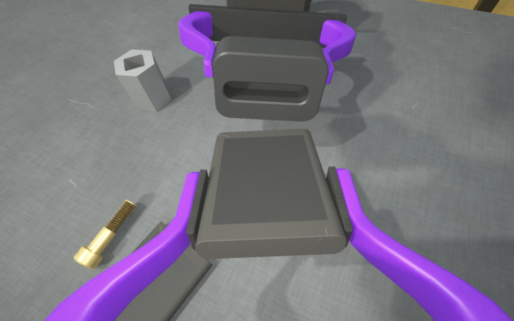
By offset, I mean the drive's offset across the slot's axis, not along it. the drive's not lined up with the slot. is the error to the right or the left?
to the left

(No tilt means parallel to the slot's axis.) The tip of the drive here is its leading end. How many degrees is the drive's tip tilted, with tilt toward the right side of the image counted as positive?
-2°

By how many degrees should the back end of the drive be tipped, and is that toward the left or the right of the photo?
2°, toward the left.

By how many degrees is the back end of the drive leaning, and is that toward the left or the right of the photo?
2°, toward the right.

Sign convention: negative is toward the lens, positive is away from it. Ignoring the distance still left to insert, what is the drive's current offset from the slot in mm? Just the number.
2.4

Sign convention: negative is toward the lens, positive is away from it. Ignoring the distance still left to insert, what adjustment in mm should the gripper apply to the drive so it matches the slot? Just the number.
-2.4

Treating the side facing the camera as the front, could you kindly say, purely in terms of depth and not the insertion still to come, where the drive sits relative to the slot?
Behind it

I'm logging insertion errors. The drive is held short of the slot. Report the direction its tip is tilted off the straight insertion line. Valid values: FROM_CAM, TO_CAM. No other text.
FROM_CAM

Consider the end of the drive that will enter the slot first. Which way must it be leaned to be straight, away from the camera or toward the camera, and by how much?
Toward the camera, 9°

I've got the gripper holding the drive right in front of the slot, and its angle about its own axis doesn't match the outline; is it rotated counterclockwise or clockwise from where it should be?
It's rotated 6° counterclockwise from where it should be.

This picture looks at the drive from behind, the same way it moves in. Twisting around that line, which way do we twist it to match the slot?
Clockwise.

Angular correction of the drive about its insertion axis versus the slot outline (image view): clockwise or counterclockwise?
clockwise
